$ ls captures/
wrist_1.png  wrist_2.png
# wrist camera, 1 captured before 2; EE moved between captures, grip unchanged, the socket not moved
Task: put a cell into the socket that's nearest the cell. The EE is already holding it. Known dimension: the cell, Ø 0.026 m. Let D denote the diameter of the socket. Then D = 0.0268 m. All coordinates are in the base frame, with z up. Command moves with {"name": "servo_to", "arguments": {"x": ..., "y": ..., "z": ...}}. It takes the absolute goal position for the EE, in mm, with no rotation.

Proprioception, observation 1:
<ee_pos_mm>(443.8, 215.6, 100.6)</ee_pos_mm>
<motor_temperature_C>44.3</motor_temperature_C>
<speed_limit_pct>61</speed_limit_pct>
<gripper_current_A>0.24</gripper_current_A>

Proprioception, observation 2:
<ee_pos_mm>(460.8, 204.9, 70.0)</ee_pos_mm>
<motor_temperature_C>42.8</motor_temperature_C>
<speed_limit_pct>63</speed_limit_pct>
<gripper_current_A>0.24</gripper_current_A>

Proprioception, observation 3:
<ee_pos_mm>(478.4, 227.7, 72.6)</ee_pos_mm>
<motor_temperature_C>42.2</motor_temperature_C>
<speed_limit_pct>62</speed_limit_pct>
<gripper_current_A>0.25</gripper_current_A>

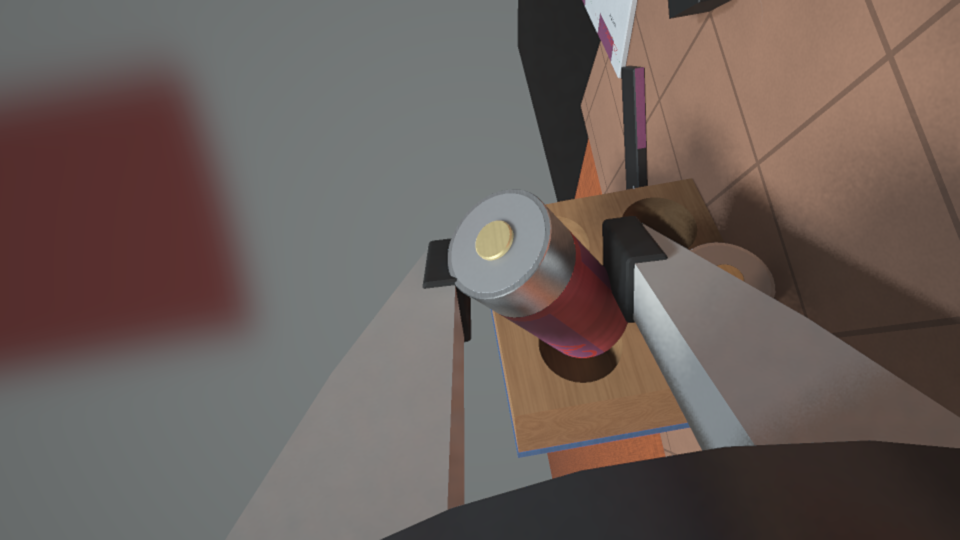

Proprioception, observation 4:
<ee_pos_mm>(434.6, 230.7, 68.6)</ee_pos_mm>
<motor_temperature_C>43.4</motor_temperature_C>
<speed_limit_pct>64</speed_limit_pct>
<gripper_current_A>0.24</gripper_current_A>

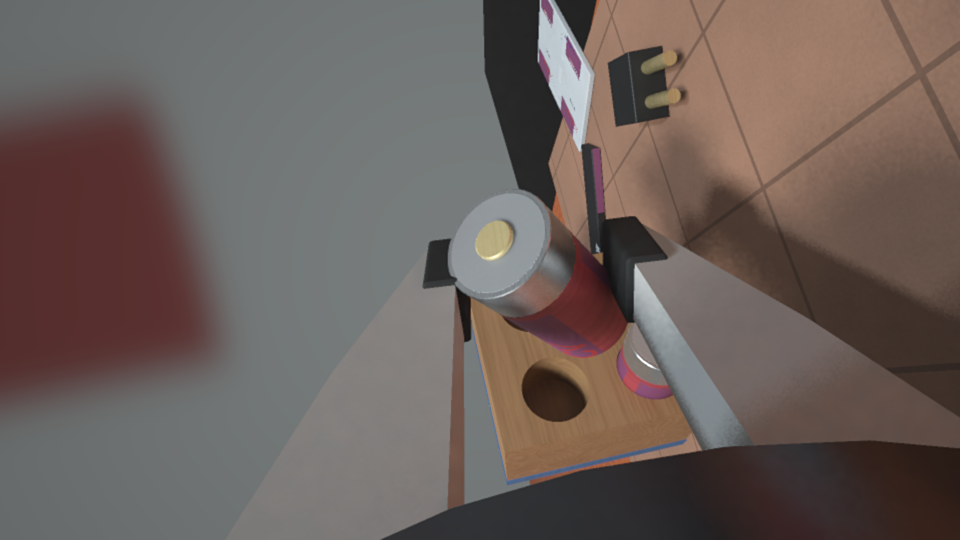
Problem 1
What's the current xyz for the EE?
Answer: (434.6, 230.7, 68.6)
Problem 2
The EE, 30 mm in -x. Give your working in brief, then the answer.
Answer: Now at (434.6, 230.7, 68.6)
Move by (-30.0, 0.0, 0.0)
x: 434.6 - 30.0 = 404.6
y: 230.7 + 0.0 = 230.7
z: 68.6 + 0.0 = 68.6
Answer: {"name": "servo_to", "arguments": {"x": 404.6, "y": 230.7, "z": 68.6}}
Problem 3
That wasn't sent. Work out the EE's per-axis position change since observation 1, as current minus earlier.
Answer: (-9.2, 15.1, -32.0)
